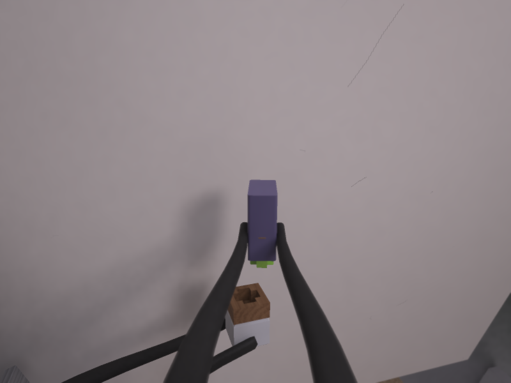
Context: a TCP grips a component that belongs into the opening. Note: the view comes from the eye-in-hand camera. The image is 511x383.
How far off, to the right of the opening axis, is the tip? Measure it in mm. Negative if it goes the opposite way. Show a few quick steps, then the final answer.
Tip at (261, 262), opening at (246, 295)
Gap along the axis ≈ 17.8 mm
Pushed straight in, it lands at (261, 296)
Its miss has a component of 14.9 px to the right
Scale that way ≈ 2.14 px/mm
Offset = 14.9 / 2.14 = 7.0 mm
So: 7.0
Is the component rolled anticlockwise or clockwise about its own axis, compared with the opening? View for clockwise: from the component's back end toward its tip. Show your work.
Across its tip, its midline runs from (250, 262) to (272, 262)
Matched to the opening, that would run from (251, 264) to (272, 260)
So it's rolled about 19° clockwise
So: clockwise
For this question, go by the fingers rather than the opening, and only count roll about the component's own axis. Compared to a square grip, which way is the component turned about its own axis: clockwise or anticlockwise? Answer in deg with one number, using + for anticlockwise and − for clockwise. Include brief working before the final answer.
Across its tip, its midline runs from (250, 262) to (272, 262)
Square in the fingers, that would run from (250, 262) to (272, 262)
So it's rolled about 0°
So: 0
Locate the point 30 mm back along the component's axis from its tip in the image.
(262, 199)
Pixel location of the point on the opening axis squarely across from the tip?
(246, 261)
